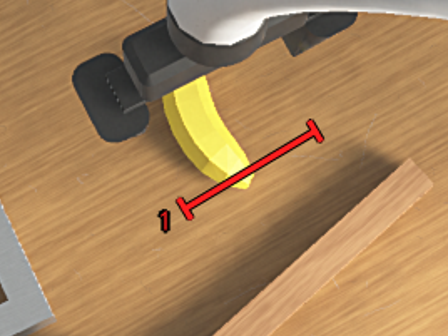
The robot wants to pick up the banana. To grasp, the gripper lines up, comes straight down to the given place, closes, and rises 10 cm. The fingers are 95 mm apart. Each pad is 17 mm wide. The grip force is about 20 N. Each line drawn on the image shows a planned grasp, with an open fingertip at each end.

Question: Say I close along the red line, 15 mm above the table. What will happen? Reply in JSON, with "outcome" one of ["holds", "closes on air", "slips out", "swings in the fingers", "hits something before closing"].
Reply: {"outcome": "slips out"}
